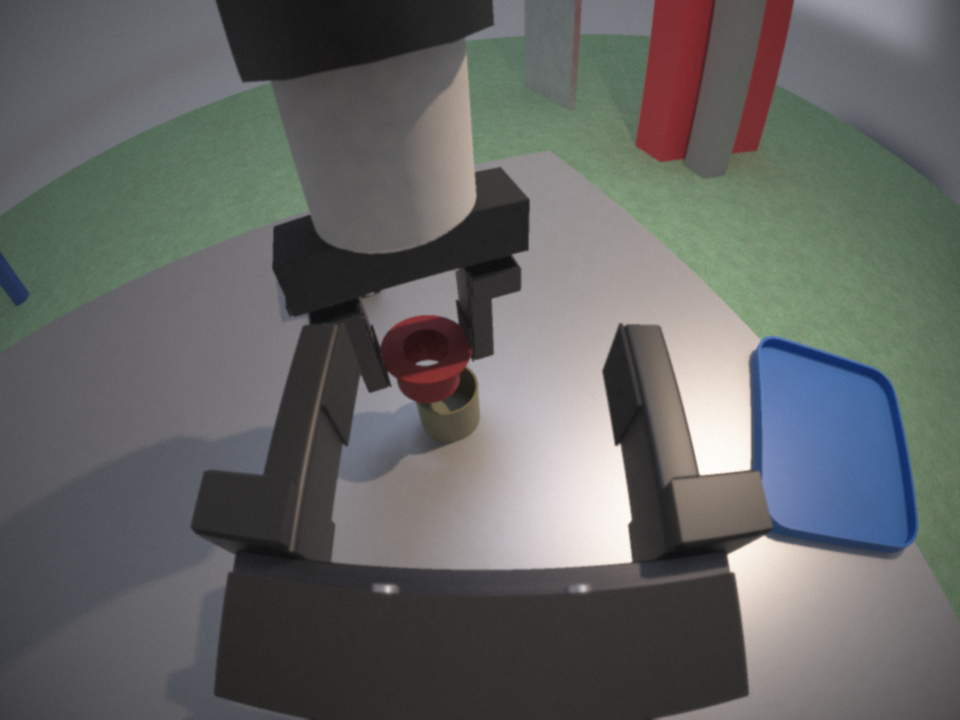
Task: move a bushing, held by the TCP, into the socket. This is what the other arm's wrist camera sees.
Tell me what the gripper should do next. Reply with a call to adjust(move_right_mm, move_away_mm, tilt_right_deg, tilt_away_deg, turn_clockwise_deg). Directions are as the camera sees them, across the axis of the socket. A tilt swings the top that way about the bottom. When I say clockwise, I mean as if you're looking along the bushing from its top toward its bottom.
adjust(8.1, 1.9, -4, -1, 0)

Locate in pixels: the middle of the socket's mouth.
(445, 386)

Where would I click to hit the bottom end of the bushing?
(428, 377)

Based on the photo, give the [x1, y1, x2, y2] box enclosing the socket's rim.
[415, 362, 475, 412]

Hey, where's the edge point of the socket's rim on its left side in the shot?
(415, 392)

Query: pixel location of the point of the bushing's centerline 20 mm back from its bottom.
(426, 351)

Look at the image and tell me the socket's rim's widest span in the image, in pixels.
61 px

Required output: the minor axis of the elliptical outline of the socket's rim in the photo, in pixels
49 px

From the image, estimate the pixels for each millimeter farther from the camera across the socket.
1.5

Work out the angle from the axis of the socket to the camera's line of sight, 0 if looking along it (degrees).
36.0 degrees

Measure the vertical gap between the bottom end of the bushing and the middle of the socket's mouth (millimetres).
13.0 mm

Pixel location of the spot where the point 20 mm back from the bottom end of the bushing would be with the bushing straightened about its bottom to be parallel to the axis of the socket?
(423, 352)

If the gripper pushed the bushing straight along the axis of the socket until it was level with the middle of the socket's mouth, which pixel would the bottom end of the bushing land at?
(431, 392)
